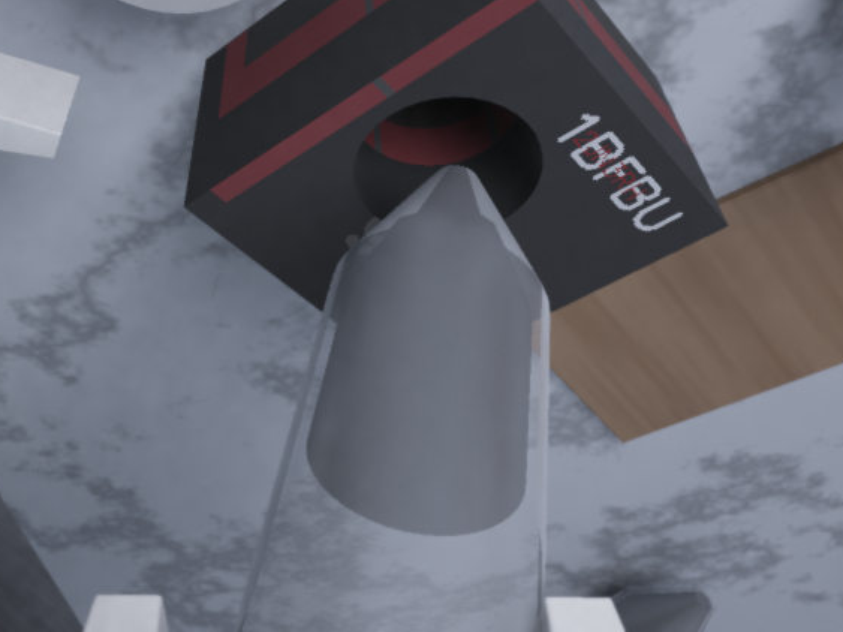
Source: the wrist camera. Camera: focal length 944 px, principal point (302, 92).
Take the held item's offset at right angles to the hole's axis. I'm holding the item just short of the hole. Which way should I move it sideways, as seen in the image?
Left.
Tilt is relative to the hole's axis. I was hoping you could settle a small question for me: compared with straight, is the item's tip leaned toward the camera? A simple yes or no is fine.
No
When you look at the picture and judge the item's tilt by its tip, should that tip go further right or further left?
The tip should go further left.
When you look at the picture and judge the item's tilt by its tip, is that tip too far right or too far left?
The tip is too far right.
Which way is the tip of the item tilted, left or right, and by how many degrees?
Right, 12 degrees
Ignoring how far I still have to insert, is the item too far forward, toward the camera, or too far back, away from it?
It's too far forward.
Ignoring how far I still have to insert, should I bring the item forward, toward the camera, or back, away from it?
I should bring it back.
